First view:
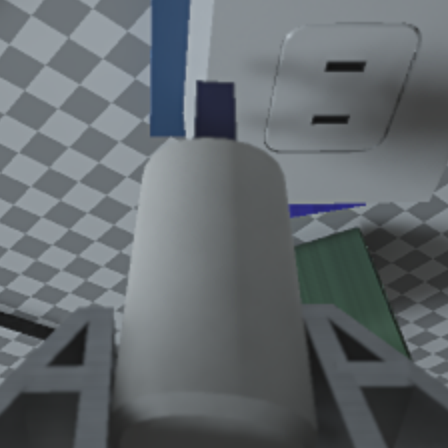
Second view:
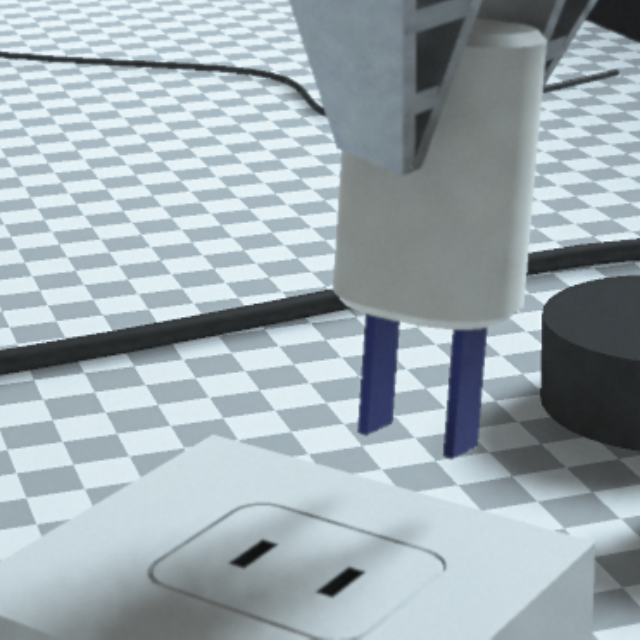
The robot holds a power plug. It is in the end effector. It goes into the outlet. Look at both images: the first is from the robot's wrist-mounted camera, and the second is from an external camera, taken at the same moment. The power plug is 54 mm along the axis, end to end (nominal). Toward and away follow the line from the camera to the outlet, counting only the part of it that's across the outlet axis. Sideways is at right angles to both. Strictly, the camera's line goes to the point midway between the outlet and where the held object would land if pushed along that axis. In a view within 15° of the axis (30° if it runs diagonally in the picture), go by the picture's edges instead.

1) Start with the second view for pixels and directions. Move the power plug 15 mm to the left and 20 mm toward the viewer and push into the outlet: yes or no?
No. Tilt the power plug's rear end 4 deg to the left and 6 deg toward the viewer, pivoting on its tip. Then make that move, and guide it straight in.
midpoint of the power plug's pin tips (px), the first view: [212, 112]
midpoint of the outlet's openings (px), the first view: [337, 94]
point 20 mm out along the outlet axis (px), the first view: [373, 172]
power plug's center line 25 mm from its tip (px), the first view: [211, 228]
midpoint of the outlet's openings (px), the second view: [296, 567]
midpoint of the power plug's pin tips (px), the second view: [416, 441]
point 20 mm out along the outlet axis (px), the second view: [293, 414]
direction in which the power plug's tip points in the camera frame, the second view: [-0.05, 0.98, 0.21]
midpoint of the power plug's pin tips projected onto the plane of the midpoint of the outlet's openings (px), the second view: [416, 493]
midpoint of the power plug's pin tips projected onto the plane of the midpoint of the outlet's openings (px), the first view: [207, 86]
